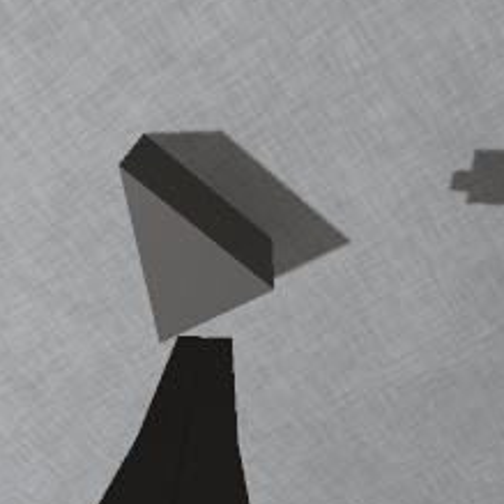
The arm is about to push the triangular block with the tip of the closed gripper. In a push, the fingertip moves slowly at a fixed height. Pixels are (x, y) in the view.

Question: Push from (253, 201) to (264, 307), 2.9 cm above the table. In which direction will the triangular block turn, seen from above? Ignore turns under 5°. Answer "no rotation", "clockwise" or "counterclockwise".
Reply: clockwise
